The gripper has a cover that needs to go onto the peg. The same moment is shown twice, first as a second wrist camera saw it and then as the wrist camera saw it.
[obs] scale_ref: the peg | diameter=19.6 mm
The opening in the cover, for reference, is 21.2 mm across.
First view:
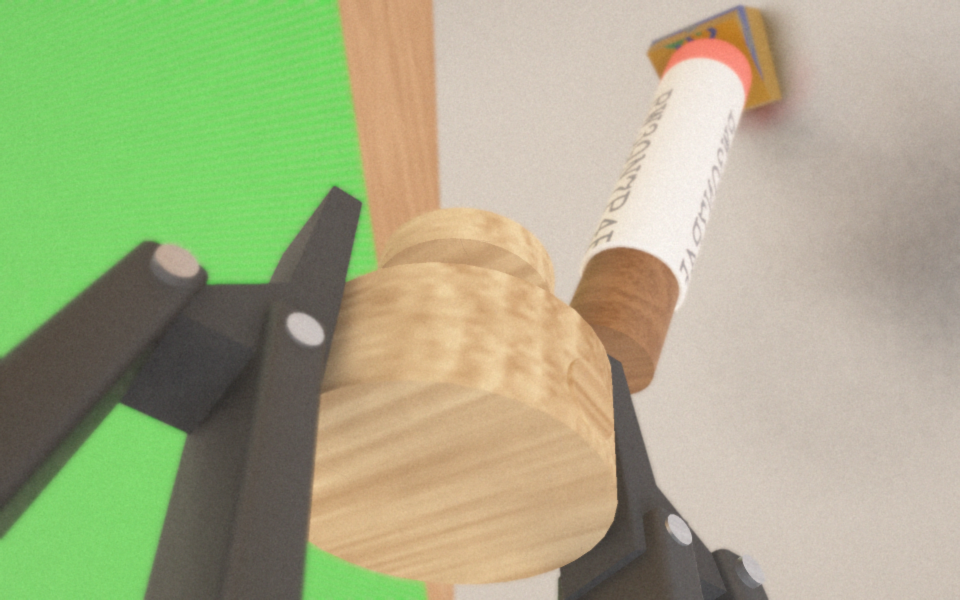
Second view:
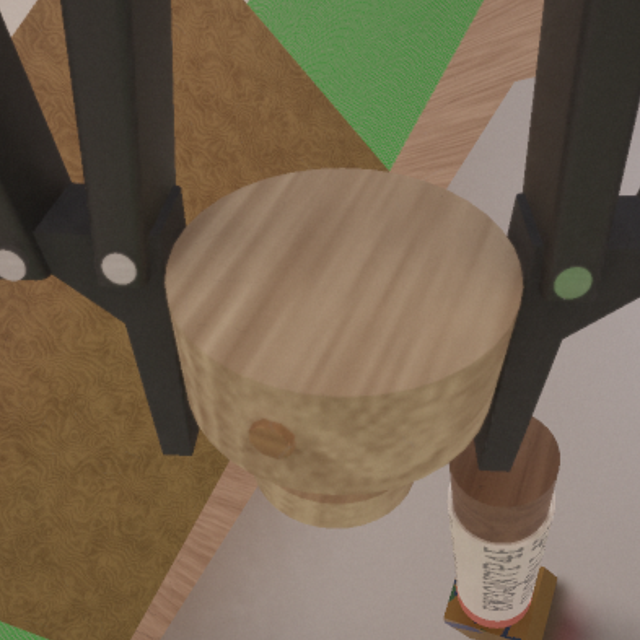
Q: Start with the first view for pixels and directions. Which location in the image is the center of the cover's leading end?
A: (466, 276)
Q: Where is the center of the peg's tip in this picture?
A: (602, 361)
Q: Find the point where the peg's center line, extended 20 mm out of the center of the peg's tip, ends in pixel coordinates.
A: (569, 447)
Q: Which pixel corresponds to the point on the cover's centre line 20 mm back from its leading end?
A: (454, 362)
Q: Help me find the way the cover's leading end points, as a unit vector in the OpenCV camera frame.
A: [0.08, -0.69, 0.72]
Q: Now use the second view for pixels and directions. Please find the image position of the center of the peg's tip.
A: (503, 456)
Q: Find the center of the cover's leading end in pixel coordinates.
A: (334, 459)
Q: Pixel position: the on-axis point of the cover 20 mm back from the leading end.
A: (337, 386)
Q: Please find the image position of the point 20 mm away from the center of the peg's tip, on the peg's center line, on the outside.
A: (507, 405)
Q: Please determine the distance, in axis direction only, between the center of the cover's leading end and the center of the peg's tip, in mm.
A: 4.6
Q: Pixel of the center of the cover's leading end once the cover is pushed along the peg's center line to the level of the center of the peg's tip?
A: (338, 468)
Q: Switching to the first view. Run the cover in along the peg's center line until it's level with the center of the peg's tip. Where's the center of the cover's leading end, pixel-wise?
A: (476, 259)
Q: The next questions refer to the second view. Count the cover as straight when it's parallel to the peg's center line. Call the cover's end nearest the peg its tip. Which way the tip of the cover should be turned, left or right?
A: It should be turned to the right.
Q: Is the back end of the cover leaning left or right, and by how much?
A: Right, 13.0°
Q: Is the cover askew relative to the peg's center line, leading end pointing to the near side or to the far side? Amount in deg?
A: 11.3° to the near side
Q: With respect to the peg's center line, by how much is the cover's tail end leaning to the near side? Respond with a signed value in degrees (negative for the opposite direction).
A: -11.3
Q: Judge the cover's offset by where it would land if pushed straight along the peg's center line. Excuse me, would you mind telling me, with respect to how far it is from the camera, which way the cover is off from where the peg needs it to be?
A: Too far from the camera
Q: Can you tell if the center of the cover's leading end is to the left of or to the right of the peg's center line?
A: Left
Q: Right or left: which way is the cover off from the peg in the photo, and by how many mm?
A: Left, 30.3 mm
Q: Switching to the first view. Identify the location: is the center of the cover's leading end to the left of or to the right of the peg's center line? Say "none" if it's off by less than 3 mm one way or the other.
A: Left
